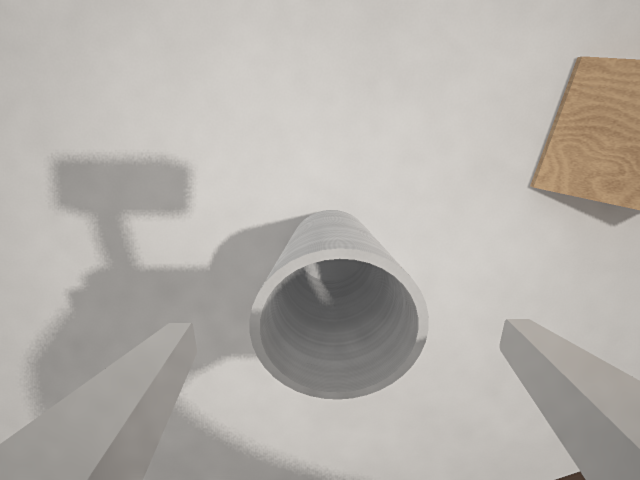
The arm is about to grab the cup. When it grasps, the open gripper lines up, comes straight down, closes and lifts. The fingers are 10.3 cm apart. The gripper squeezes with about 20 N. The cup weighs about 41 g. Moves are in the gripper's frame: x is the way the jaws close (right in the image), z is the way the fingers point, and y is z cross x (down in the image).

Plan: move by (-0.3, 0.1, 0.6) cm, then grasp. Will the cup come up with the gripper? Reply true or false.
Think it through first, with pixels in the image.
Open fingertips: (191, 328) and (484, 325)
Their height above the table: 7.1 cm
Way in: clear.
The fingers overlap it by 0.3 cm from their tips.
Width at the pads: 6.0 cm
Once gripped, the pads press on it head-on.
Weight: about 41 g
Center of mass: (333, 278), 0.0 cm horizontally from the middle of where it's gripped
The pads can hold that.
Answer: true
